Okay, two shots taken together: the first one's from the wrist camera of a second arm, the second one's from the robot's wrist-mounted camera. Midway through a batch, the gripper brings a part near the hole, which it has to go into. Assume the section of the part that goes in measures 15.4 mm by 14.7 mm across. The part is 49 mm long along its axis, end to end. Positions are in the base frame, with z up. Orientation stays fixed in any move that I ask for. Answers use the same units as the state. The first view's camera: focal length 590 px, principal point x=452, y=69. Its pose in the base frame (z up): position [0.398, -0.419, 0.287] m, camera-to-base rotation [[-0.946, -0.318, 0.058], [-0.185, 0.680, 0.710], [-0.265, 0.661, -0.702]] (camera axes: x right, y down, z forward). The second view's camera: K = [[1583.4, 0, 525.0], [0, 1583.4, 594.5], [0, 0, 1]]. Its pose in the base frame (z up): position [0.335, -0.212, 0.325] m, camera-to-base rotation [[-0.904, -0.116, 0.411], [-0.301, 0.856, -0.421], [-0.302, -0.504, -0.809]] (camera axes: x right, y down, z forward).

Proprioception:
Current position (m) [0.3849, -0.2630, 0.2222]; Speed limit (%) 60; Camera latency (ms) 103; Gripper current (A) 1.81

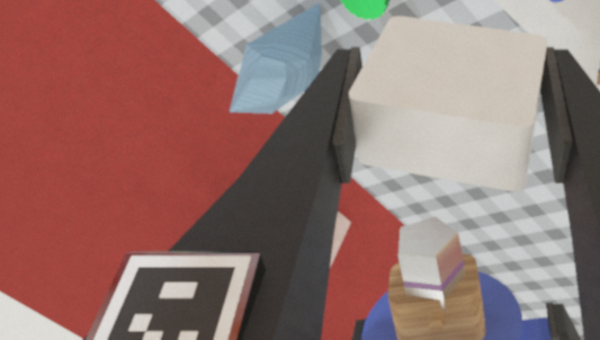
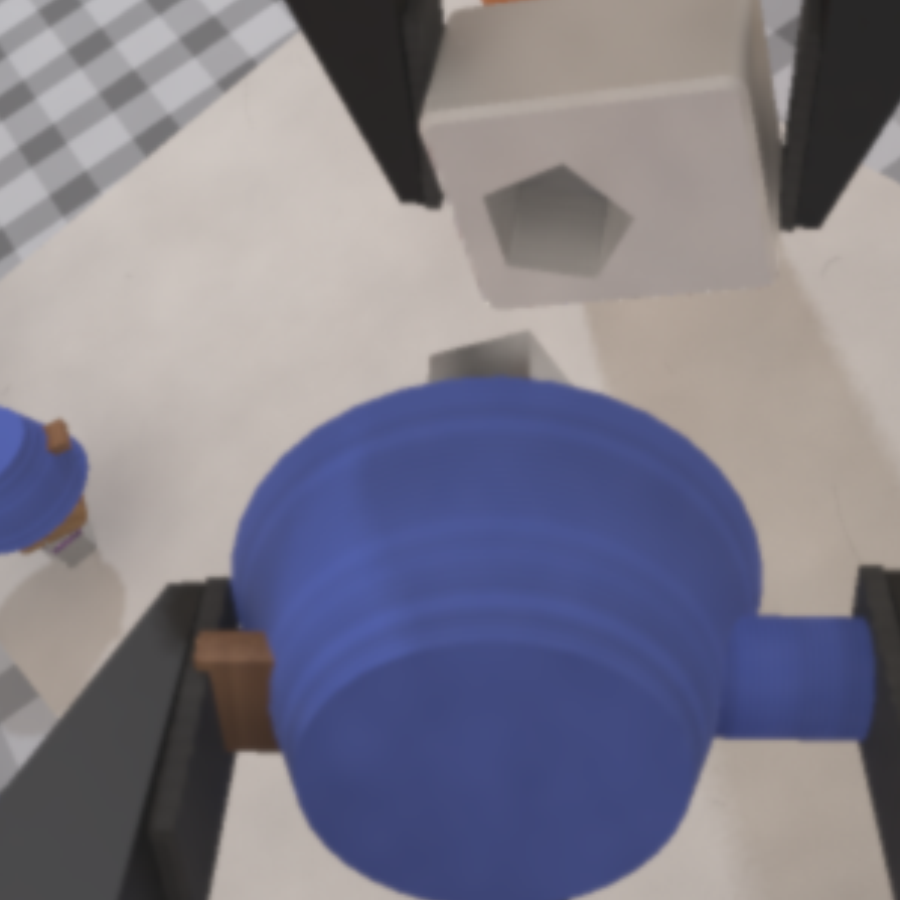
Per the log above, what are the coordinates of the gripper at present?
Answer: [0.3849, -0.2630, 0.2222]
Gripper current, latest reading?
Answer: 1.81 A
